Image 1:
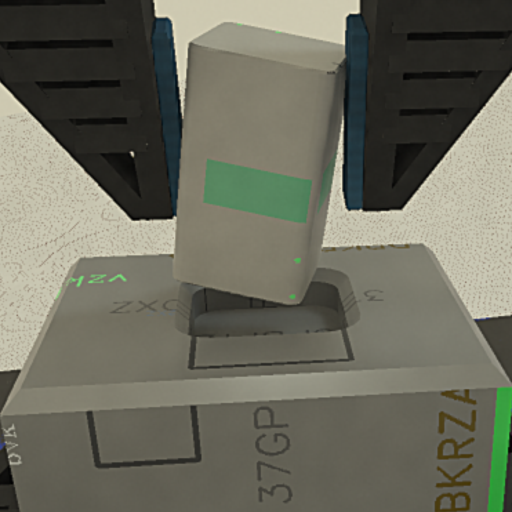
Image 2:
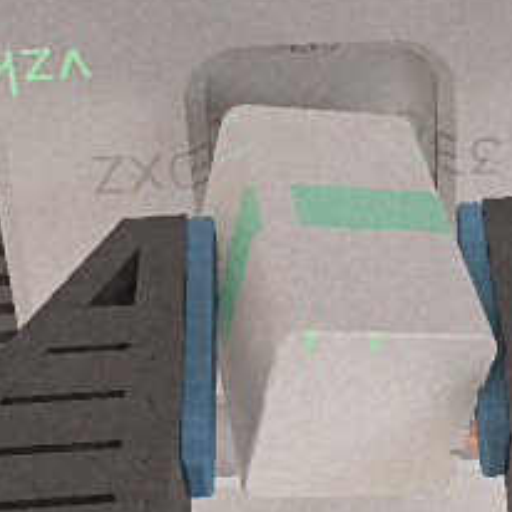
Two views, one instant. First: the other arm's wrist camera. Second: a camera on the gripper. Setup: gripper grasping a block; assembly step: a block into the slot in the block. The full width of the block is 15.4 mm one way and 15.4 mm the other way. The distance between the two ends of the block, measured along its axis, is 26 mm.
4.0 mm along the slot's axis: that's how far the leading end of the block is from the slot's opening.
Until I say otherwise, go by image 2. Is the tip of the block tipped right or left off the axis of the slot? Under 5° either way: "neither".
Left
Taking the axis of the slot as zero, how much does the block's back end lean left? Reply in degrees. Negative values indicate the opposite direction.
-9
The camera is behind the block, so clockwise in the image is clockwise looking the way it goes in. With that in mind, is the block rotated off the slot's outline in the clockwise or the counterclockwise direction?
It's rotated off in the clockwise direction.
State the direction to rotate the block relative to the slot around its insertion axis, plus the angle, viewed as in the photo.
counterclockwise, 14°
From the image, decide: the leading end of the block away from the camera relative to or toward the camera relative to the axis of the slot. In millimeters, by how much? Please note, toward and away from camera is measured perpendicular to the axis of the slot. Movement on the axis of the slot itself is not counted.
Toward, 0.1 mm
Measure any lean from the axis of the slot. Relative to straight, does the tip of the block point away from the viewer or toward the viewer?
toward
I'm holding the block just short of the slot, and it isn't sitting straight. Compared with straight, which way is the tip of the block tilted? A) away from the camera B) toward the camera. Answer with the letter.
B
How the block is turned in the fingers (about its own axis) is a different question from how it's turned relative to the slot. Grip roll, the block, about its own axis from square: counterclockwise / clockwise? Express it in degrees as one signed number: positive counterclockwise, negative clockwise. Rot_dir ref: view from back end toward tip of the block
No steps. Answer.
-15
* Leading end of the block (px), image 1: [249, 268]
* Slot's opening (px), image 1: [266, 299]
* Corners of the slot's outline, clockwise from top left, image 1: [192, 276], [335, 269], [351, 325], [185, 334]
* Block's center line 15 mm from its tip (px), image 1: [263, 148]
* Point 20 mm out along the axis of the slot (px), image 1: [258, 135]
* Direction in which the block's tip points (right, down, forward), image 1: [-0.16, 0.84, 0.52]
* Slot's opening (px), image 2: [324, 160]
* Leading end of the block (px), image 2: [302, 186]
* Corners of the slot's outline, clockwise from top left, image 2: [199, 65], [438, 54], [439, 247], [217, 259]
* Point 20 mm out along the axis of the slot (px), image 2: [330, 307]
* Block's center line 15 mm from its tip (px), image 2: [337, 310]
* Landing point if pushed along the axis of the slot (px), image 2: [301, 160]
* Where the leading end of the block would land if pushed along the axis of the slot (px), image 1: [251, 299]
